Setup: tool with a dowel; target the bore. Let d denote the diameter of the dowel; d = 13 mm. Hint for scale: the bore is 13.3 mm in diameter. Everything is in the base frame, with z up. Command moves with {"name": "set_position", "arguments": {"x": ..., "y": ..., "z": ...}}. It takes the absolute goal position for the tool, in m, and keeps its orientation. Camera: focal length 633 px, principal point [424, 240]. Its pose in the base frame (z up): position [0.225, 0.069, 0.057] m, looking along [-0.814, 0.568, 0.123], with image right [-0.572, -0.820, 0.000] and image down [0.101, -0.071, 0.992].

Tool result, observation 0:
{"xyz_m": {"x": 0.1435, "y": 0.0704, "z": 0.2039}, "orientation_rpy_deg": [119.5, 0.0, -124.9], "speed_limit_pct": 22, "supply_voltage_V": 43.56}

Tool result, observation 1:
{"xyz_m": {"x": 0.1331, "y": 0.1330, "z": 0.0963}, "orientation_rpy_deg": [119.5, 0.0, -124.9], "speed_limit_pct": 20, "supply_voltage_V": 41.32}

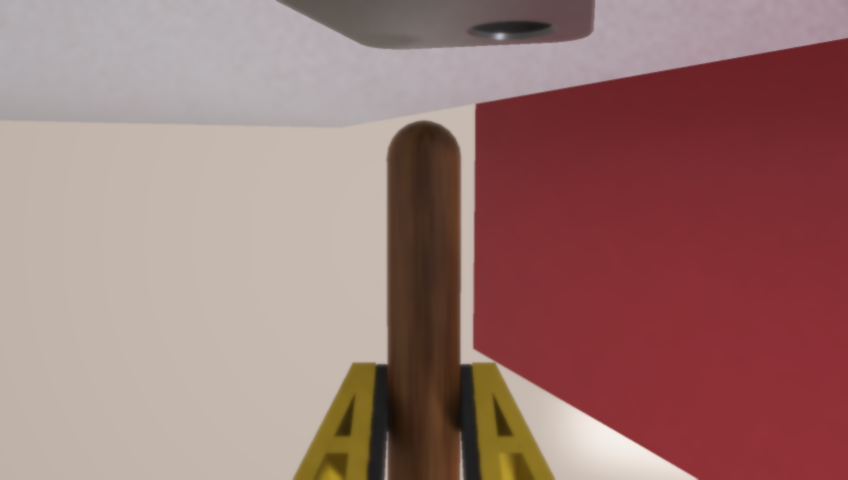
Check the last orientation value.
[119.5, 0.0, -124.9]

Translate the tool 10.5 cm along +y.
{"name": "set_position", "arguments": {"x": 0.1331, "y": 0.2380, "z": 0.0963}}

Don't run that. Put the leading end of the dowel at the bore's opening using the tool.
{"name": "set_position", "arguments": {"x": 0.1274, "y": 0.1192, "z": 0.0817}}

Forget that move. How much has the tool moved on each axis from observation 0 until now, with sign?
{"x": -0.0104, "y": 0.0626, "z": -0.1076}
